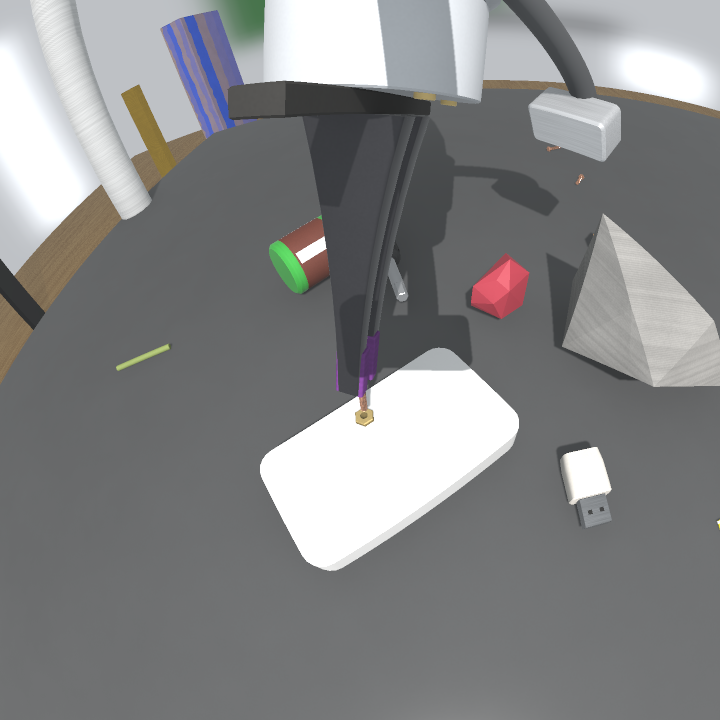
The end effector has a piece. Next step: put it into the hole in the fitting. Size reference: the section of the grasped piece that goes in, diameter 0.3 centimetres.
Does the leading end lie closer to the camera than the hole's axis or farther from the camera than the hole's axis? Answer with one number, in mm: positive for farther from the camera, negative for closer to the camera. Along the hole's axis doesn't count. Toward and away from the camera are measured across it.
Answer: -1.5
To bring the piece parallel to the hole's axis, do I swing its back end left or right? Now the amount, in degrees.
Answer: 10 degrees left
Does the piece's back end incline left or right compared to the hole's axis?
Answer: Right
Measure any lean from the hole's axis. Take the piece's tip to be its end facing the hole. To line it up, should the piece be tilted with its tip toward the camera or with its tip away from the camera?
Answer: Tilt it 15° with its tip away from the camera.
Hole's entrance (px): (363, 415)
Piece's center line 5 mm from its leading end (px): (363, 400)
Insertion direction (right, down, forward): [0.20, 0.60, 0.77]
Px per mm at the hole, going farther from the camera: 2.0
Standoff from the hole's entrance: 7.0 mm
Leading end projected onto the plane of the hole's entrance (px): (367, 417)
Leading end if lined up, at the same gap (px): (360, 407)
